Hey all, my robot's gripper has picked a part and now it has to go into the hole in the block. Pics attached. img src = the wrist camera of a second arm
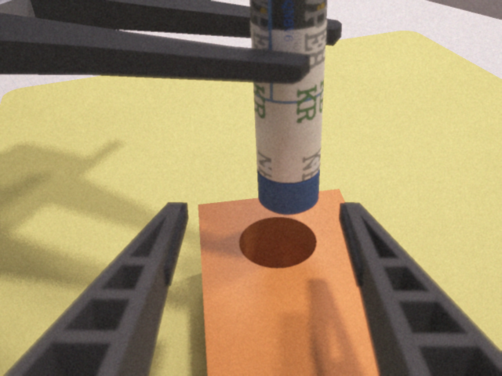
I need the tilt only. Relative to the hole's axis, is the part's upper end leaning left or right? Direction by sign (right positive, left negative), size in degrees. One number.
0

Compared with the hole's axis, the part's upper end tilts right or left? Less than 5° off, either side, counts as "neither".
neither

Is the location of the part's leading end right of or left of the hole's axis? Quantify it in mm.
3.5 mm right

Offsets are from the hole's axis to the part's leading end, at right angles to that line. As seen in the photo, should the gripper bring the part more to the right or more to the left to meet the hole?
It should bring it more to the left.

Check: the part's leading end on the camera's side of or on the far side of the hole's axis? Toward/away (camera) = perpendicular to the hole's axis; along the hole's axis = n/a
Far side
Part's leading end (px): [288, 198]
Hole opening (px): [277, 241]
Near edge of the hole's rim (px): [277, 268]
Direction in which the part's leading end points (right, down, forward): [0.04, 0.81, 0.59]
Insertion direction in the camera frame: [0.05, 0.81, 0.58]
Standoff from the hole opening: 14.7 mm
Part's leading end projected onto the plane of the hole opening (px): [288, 235]
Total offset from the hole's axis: 4.4 mm
